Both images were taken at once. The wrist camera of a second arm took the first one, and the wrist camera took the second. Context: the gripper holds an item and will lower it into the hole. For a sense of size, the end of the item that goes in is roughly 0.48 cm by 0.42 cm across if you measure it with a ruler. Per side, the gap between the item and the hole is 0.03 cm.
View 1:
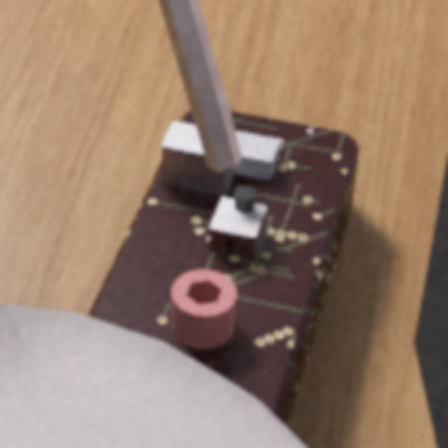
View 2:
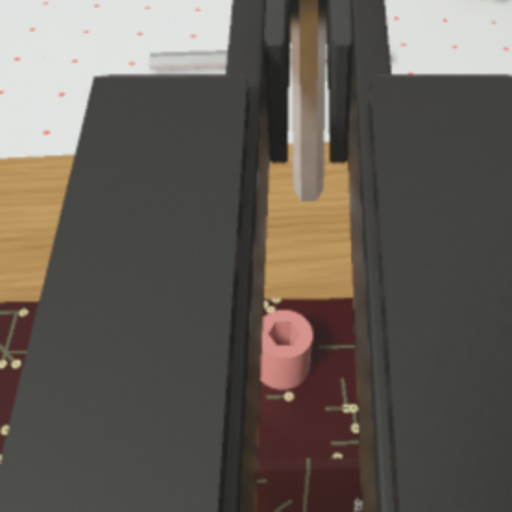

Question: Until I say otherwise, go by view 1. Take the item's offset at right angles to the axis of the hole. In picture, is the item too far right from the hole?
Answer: Yes
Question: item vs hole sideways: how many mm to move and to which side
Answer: 2 mm, left
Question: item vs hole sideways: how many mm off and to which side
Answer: 2 mm, right
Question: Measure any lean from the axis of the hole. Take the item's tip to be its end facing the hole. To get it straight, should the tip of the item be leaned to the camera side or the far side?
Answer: Lean it 10° to the far side.
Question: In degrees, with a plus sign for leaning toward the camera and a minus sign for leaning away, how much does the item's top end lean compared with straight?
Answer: -10°
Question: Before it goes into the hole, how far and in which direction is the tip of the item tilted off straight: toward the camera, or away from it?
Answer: 10° toward the camera
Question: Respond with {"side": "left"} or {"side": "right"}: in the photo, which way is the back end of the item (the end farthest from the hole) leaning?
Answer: {"side": "left"}
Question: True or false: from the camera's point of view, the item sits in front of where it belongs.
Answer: True
